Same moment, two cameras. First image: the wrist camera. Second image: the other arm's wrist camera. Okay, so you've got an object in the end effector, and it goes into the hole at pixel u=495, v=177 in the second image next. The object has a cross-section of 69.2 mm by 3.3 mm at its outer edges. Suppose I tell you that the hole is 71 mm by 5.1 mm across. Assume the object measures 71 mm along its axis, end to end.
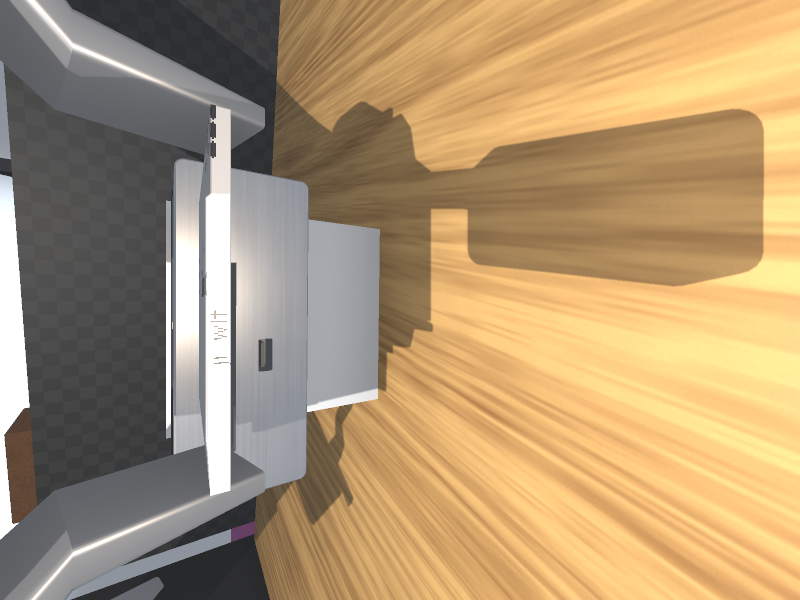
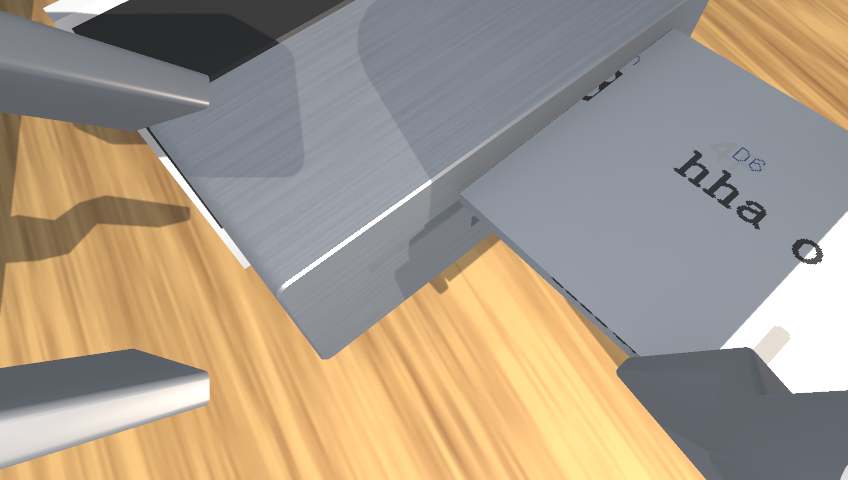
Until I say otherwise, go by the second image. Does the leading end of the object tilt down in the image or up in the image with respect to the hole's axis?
down

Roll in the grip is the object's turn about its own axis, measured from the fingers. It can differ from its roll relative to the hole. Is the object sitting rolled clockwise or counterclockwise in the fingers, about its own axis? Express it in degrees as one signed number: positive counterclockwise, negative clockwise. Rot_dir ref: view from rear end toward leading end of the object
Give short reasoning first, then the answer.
Across its leading end, its midline runs from [458, 197] to [670, 32]
Square in the fingers, that would run from [458, 197] to [670, 32]
So it's rolled about 0°
So: 0

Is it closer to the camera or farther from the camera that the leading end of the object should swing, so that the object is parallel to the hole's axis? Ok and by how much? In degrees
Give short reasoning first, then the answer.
If it were straight, the object would be seen about 71° from end-on
It's seen about 70° from end-on
Its rear end leans 71 - 70 = 1° closer to the camera, so its leading end points farther from the camera
So: 1 degree closer

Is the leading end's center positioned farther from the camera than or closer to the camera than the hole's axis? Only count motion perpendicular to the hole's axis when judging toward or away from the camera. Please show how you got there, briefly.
The second image: leading end at [573, 108], hole at [495, 177]
The first image: leading end at [204, 300], hole at [228, 358]
Let g be the gap along the axis, d the offset away from the second image's camera, and s the offset downward in the second image
s ≈ -22.4 mm
In the second image it looks 2.1 mm out along the axis: 0.94 g + 0.35 d + 0.03 s = 2.1
In the first image it looks 6.4 mm across the axis (right is positive): 1.0 d - 0.05 s = 6.4
Solving: g = 1.0 mm, d = 5.3 mm
So: farther
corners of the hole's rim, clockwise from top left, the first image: [221, 261], [236, 262], [235, 451], [220, 454]
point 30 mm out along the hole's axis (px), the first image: [243, 374]
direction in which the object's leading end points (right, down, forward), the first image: [-0.53, 0.00, 0.85]
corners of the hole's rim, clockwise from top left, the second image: [368, 266], [605, 91], [600, 105], [371, 276]
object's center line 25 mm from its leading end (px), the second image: [666, 175]
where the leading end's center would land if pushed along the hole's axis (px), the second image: [569, 105]
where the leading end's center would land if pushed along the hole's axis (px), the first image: [204, 299]
